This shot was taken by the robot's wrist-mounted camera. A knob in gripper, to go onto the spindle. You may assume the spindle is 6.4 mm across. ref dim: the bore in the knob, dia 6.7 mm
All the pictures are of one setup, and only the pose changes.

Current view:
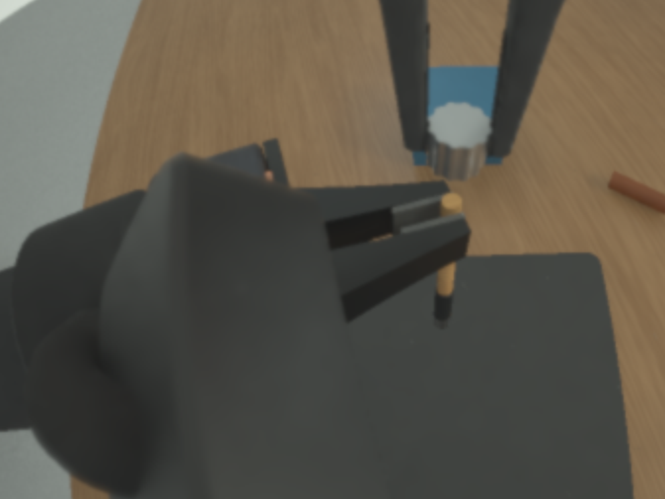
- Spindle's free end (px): [451, 201]
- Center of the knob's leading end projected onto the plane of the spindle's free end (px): [451, 210]
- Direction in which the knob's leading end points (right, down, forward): [-0.04, 0.41, 0.91]

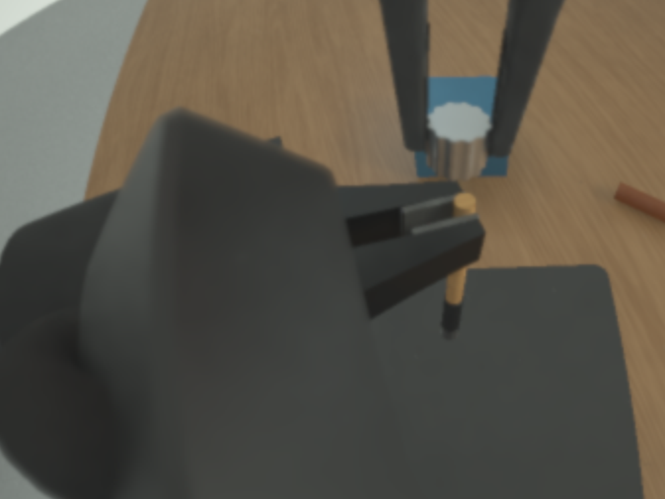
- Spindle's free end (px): [465, 200]
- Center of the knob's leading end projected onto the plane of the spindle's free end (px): [453, 200]
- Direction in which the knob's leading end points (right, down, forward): [-0.02, 0.53, 0.85]

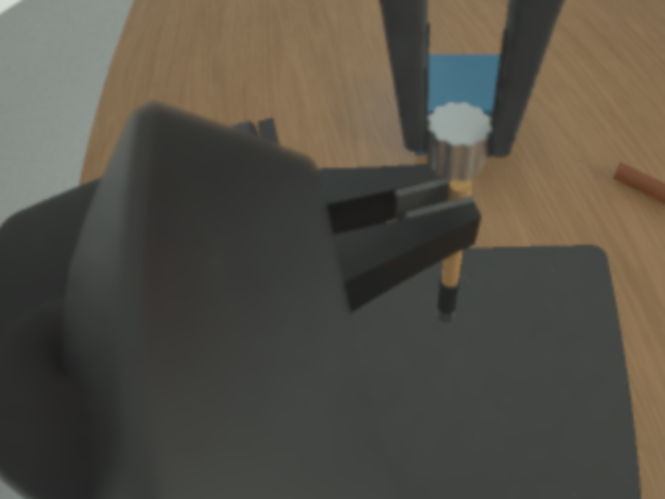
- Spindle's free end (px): [460, 183]
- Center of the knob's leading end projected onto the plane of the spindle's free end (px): [453, 185]
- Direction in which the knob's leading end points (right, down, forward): [-0.03, 0.46, 0.89]

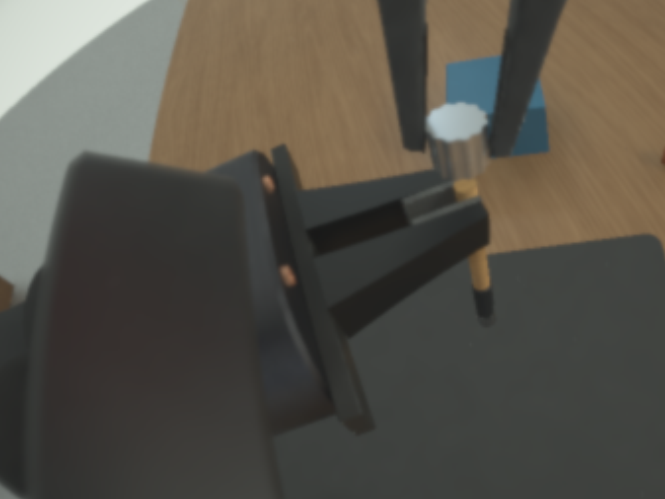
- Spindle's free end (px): [465, 184]
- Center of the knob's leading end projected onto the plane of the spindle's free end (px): [465, 184]
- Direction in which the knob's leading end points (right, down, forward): [0.15, 0.55, 0.82]

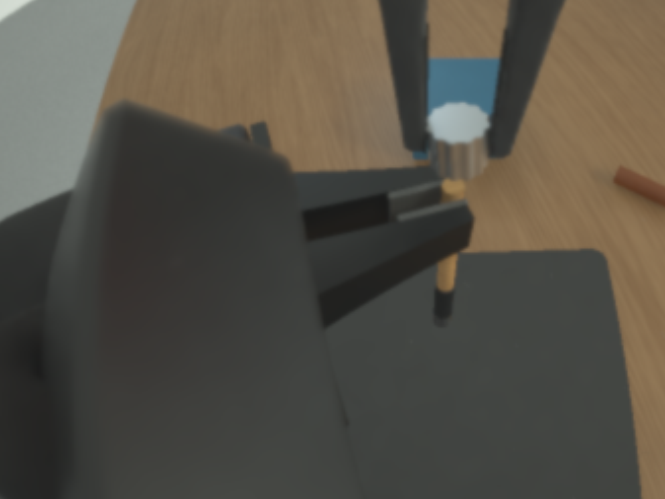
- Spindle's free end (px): [453, 185]
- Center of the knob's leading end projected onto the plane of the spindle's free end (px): [456, 184]
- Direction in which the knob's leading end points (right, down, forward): [0.07, 0.50, 0.86]

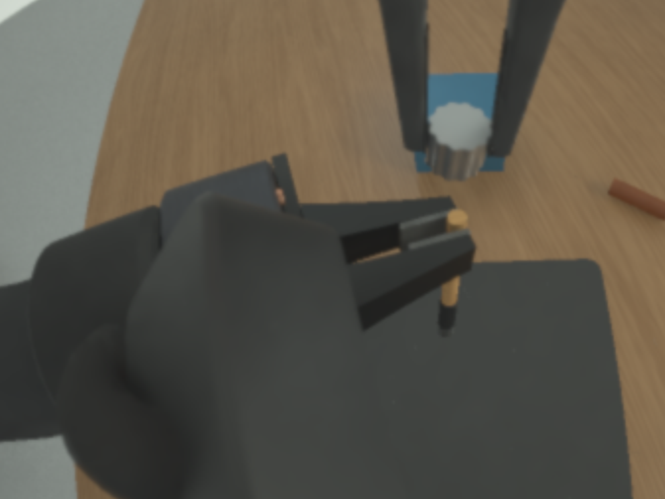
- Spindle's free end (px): [457, 217]
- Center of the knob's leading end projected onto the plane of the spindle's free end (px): [448, 222]
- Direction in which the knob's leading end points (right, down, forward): [-0.08, 0.37, 0.93]

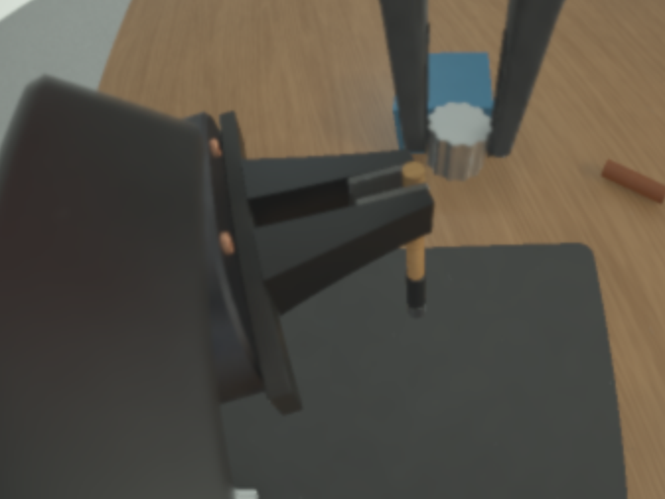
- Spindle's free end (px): [413, 170]
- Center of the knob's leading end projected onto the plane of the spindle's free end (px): [453, 175]
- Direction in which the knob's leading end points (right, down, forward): [-0.06, 0.46, 0.89]

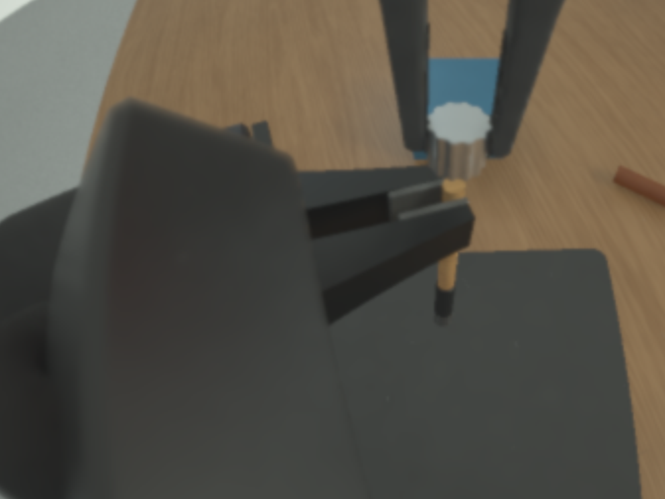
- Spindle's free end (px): [454, 185]
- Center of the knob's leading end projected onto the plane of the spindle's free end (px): [454, 185]
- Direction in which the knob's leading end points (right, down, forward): [-0.02, 0.50, 0.87]
